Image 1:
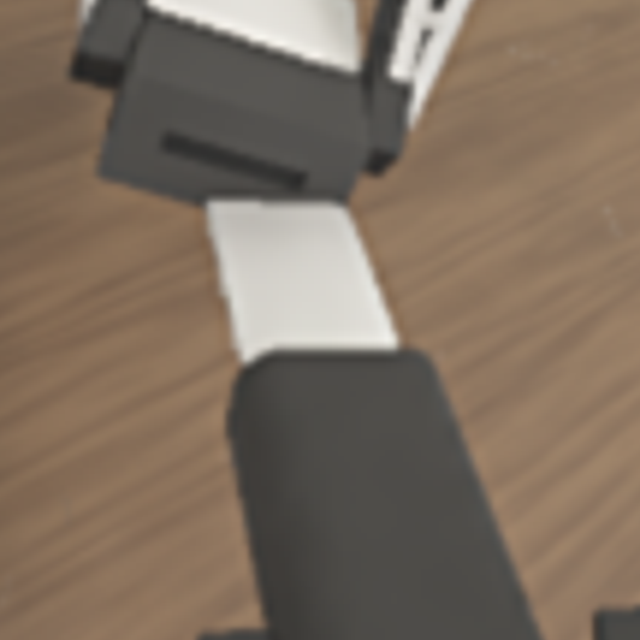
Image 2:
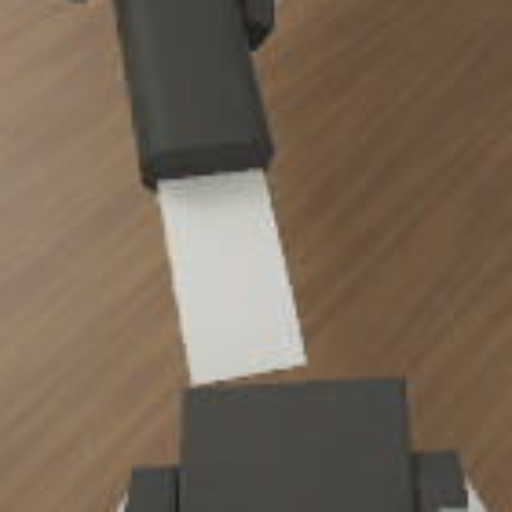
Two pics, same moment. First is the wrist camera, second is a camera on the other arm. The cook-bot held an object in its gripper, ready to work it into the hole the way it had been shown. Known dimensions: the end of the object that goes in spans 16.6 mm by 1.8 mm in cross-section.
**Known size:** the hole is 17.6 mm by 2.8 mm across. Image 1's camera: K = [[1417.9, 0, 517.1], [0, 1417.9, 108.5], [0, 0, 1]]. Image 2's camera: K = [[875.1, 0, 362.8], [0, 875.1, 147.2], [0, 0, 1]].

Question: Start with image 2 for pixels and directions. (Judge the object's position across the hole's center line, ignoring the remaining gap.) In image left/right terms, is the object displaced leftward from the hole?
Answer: Yes

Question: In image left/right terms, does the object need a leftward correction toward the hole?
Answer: No

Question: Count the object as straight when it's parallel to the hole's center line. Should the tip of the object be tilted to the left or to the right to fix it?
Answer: The tip should be tilted to the left.

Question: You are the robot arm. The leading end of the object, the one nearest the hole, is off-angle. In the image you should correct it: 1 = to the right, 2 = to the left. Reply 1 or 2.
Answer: 2

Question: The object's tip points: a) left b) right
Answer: b

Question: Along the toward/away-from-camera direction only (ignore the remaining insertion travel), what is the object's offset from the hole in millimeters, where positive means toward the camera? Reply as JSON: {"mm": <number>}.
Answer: {"mm": -2.3}

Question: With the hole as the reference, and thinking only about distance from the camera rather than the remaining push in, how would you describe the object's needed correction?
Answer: Closer to the camera
